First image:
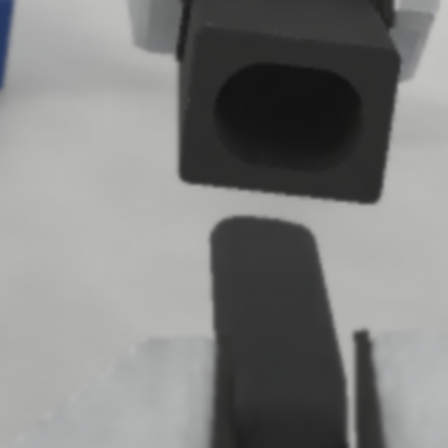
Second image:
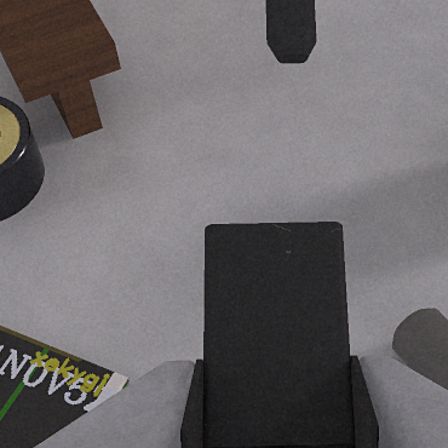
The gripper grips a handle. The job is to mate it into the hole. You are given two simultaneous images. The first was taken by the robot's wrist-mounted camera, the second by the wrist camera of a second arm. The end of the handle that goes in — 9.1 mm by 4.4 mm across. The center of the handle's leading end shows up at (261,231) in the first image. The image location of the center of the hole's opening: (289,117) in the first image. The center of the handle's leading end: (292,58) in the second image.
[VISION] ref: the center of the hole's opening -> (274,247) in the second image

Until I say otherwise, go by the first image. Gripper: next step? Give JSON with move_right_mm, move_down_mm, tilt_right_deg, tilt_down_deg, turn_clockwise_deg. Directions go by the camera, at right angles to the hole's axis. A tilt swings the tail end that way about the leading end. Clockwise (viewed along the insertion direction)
{"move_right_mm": 4.3, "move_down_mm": -1.0, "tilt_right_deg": 0, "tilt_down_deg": 0, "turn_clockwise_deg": 0}
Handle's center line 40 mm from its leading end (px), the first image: (282,387)
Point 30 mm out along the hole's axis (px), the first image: (305,190)
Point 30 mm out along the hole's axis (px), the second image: (270,98)
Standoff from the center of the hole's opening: 39.9 mm
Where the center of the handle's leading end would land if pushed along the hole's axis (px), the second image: (299,252)
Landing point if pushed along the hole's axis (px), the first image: (247,127)

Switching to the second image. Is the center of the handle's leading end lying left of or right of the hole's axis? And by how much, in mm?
Right, 4.1 mm

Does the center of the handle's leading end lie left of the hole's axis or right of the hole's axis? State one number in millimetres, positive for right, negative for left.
+4.1
